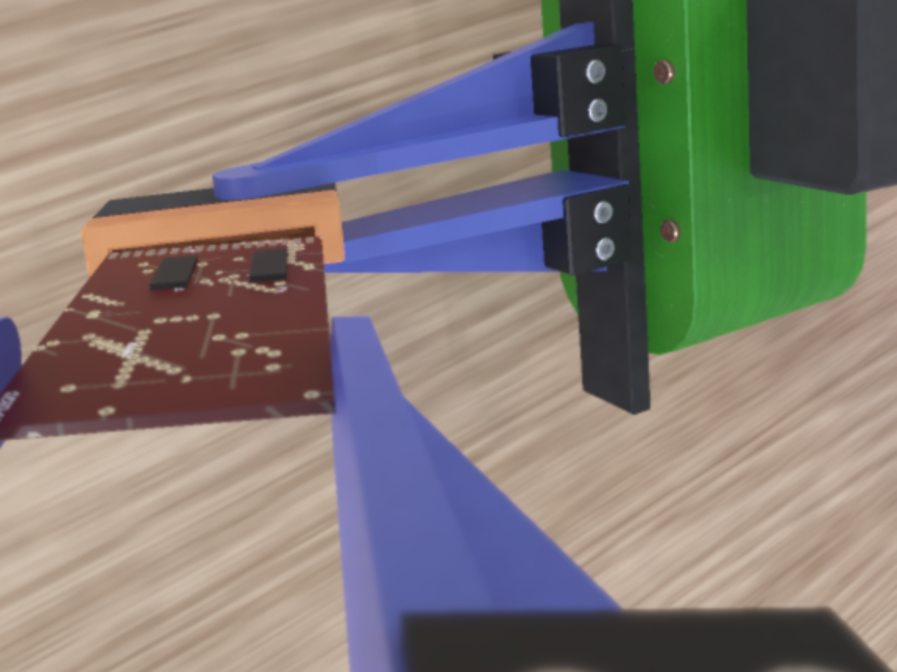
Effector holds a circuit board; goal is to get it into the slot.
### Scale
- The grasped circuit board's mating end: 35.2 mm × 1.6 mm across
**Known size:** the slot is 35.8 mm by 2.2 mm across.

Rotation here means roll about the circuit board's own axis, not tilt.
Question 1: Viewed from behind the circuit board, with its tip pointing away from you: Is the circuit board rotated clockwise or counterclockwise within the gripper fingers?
counterclockwise
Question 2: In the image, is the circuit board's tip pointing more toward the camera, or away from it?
away
